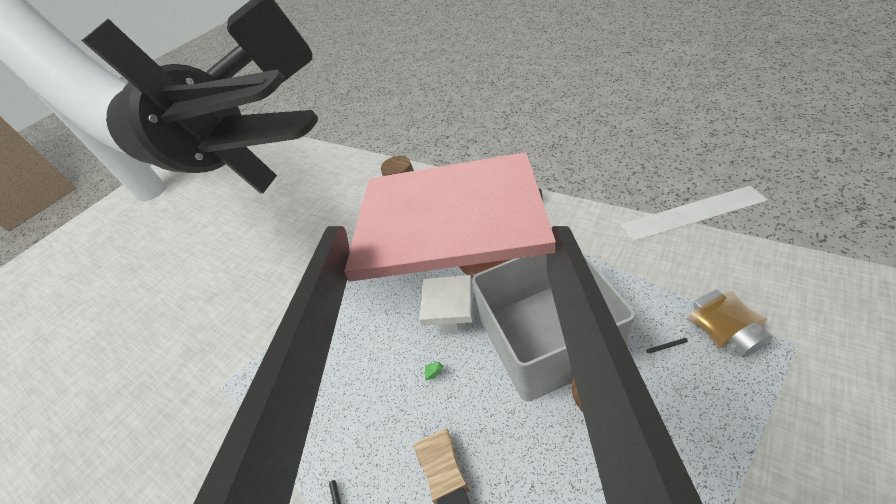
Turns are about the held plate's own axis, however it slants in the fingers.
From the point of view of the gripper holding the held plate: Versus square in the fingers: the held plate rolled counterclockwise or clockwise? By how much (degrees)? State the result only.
counterclockwise, 10°
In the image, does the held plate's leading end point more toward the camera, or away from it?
away
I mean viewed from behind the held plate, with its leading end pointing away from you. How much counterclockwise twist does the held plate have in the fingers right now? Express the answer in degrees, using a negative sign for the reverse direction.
10
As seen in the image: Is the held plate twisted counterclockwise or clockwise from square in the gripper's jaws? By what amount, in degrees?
counterclockwise, 10°
